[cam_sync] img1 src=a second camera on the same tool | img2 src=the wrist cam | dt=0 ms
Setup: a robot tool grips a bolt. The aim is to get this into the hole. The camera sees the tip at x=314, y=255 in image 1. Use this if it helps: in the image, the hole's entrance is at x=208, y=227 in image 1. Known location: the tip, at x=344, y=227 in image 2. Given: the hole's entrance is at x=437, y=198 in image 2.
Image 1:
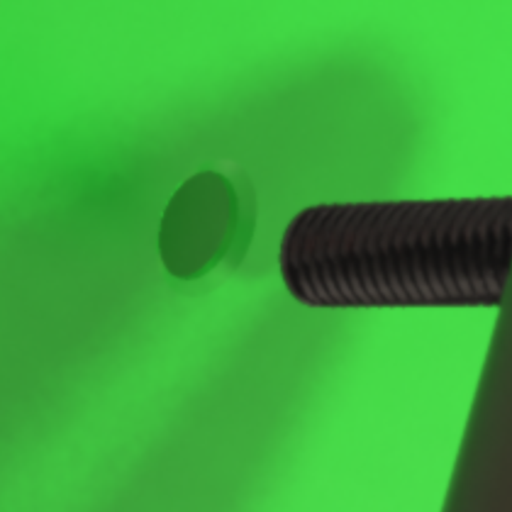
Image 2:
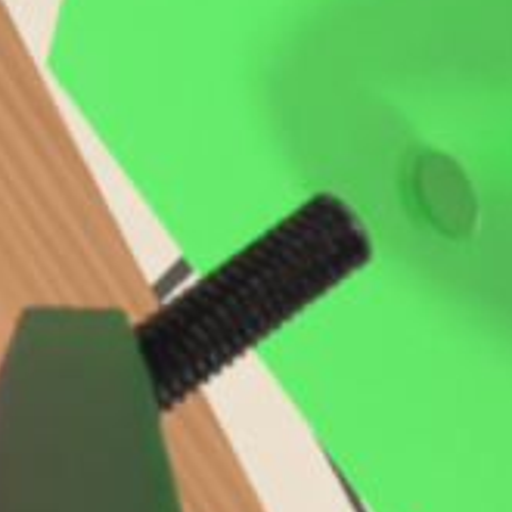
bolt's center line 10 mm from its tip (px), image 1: x=409, y=253
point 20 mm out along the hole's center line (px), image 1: x=405, y=284
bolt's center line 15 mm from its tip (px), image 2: x=214, y=321
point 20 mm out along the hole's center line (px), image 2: x=263, y=273
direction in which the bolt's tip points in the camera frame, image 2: [0.77, -0.51, 0.38]
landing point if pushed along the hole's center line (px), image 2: x=430, y=190
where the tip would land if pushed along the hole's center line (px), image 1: x=217, y=227
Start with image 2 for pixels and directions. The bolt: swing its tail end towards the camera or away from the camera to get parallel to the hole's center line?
towards
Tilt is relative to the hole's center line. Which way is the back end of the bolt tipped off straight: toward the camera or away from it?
The back end is tipped away from the camera.
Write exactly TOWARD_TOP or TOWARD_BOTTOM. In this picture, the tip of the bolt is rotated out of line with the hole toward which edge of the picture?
TOWARD_TOP
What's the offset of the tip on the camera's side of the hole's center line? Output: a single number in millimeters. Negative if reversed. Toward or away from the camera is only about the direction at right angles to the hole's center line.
0
